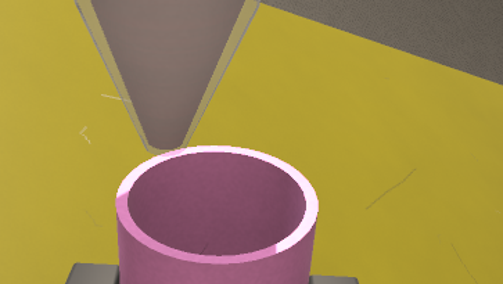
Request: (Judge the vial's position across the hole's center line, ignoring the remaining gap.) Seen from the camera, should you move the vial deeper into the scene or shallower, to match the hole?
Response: Shallower
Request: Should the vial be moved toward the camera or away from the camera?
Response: toward the camera
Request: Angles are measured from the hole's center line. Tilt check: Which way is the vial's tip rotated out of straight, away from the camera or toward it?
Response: The tip is rotated 2° toward the camera.
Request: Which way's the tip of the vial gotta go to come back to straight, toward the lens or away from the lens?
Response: Away
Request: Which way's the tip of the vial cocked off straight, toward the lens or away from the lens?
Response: Toward
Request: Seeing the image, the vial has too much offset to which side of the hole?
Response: The left
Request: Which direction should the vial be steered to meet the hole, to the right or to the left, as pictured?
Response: It should be steered to the right.
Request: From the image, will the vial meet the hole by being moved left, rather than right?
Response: No
